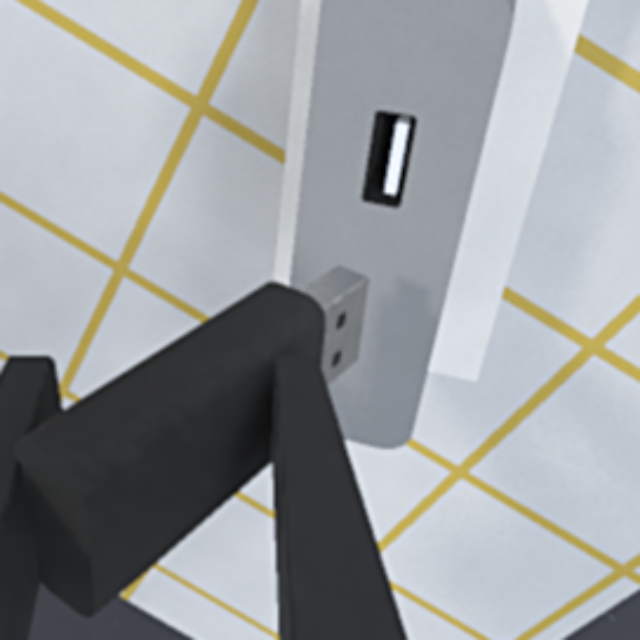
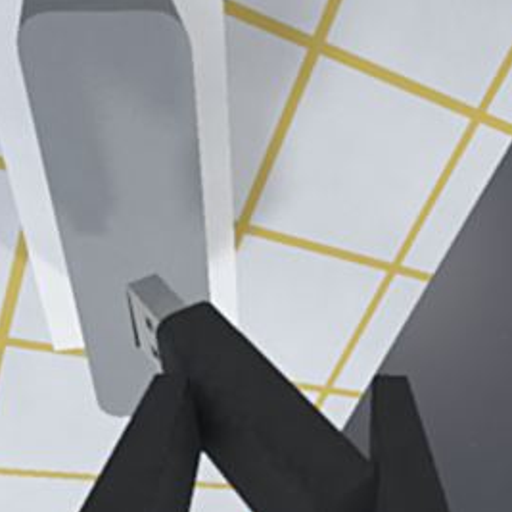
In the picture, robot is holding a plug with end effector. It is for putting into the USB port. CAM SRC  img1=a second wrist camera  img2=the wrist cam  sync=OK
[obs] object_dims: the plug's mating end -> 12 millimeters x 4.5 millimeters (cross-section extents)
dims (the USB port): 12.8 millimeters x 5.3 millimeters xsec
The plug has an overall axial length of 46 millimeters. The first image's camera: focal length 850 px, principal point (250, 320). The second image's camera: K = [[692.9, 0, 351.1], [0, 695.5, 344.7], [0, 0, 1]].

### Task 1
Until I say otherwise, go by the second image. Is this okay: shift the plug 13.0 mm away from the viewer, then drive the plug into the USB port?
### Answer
Not yet. Tilt the plug's rear end 21° to the left and 2° toward the viewer, pivoting on its tip. Roll it 3° clockwise, as seen from its rear end. Then make that move, and guide it straight in.
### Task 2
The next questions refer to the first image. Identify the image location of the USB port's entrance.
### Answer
(388, 160)
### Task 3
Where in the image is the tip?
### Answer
(348, 313)
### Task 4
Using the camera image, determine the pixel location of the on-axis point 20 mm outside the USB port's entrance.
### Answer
(358, 235)
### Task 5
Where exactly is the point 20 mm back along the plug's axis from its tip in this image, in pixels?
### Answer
(246, 389)
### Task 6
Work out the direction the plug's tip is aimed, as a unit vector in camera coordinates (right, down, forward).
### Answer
[0.61, -0.41, 0.68]
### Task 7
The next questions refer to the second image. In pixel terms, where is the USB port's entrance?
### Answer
(147, 317)
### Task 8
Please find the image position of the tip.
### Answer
(147, 311)
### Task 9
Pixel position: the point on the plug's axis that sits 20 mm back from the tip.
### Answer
(221, 393)
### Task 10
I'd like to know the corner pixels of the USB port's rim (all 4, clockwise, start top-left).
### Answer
(126, 288), (159, 284), (167, 343), (136, 348)
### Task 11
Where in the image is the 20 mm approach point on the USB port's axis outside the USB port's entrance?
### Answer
(160, 395)
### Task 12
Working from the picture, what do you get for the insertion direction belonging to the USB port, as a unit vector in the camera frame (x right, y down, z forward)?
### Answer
[-0.31, -0.62, 0.72]
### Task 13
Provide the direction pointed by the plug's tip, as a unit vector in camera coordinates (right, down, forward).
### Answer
[-0.63, -0.55, 0.55]
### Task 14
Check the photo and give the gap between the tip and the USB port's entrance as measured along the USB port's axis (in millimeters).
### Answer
16.1
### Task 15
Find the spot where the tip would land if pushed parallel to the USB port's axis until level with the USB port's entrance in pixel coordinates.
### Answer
(138, 251)
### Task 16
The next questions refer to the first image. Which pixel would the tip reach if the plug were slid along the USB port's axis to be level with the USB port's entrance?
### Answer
(372, 248)
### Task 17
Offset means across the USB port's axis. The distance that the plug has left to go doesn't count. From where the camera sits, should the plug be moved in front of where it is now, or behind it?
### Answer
in front
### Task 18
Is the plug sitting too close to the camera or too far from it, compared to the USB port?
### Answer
Too far
